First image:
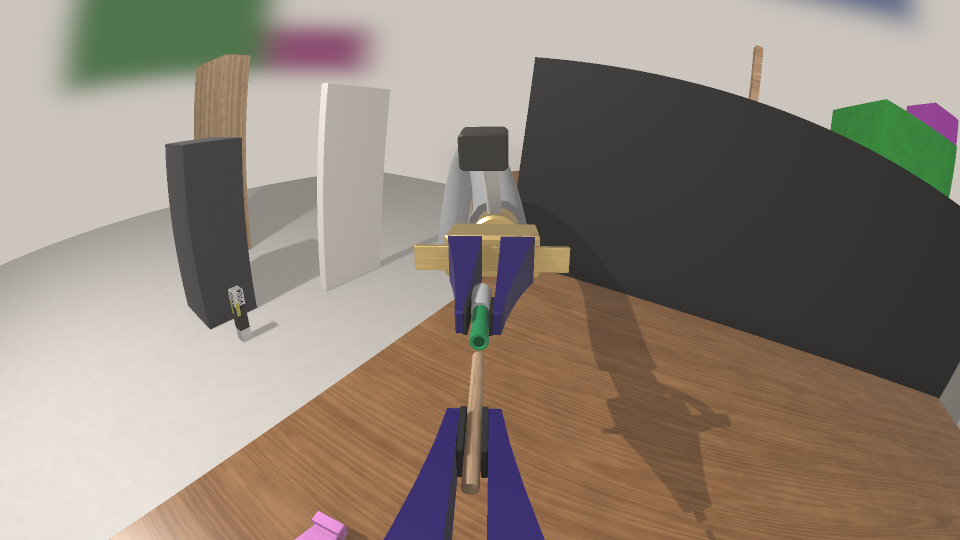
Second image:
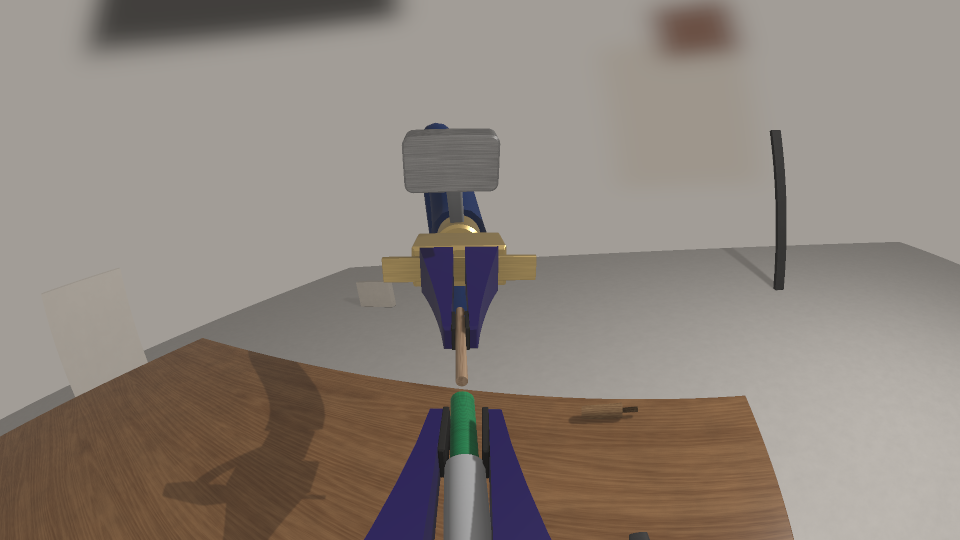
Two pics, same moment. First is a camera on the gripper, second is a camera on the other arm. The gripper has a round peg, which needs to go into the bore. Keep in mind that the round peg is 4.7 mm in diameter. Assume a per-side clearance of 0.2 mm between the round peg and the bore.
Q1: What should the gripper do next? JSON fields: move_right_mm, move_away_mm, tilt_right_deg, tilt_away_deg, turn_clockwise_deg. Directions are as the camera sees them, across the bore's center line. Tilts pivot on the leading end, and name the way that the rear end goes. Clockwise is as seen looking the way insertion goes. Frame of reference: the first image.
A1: {"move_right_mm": 0.0, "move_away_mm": 0.0, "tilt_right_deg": 0, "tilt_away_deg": 0, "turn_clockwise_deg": 0}
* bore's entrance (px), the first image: (479, 342)
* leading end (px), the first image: (478, 356)
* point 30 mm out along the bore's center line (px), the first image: (476, 382)
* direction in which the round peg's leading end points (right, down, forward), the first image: [0.03, -0.30, 0.95]
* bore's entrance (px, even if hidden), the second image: (462, 400)
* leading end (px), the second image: (461, 381)
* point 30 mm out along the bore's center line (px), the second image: (461, 356)
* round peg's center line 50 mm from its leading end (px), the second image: (460, 324)
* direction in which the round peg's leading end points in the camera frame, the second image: [0.06, 0.30, -0.95]
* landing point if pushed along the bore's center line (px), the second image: (462, 400)
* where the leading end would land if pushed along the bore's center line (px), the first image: (479, 342)
